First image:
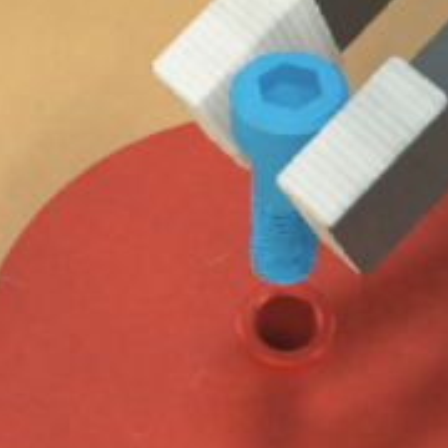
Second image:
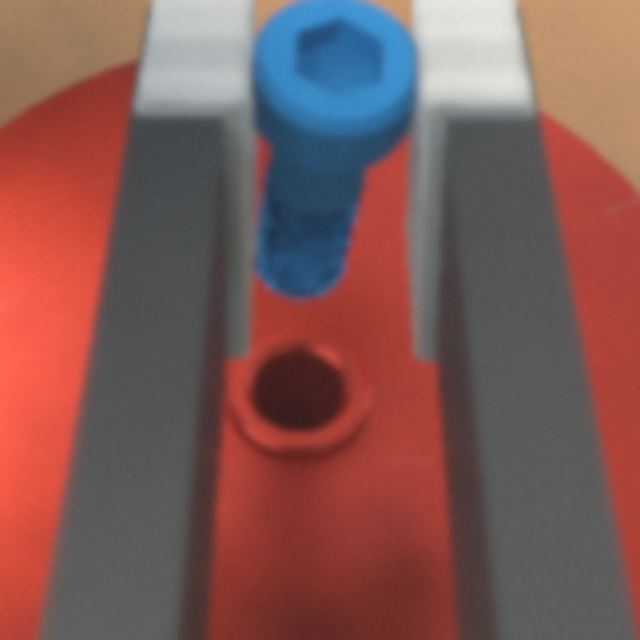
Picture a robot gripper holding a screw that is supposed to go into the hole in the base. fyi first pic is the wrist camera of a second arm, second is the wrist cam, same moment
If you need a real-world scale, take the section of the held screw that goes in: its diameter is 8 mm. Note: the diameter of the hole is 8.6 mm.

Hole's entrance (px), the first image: [286, 320]
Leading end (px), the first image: [282, 260]
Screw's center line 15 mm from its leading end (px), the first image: [286, 177]
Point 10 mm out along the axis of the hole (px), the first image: [287, 282]
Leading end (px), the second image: [298, 260]
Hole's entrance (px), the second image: [298, 386]
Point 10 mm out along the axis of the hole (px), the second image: [302, 325]
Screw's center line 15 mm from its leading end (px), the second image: [317, 163]
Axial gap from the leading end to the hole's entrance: 17.8 mm
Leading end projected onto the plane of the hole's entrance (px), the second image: [292, 373]
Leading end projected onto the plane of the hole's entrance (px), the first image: [281, 329]

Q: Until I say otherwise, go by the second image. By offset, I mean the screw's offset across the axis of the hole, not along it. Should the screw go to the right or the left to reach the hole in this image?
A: The right

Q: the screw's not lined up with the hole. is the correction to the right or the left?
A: to the right

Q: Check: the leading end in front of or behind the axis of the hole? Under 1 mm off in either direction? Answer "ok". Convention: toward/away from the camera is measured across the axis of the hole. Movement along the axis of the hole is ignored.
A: Behind

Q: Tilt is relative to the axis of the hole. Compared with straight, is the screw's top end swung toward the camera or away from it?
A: The top end is swung toward the camera.

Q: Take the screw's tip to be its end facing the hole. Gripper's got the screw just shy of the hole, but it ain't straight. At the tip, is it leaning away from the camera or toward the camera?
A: Away

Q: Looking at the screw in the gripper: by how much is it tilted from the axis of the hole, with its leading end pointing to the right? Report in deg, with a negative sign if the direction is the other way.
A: -4
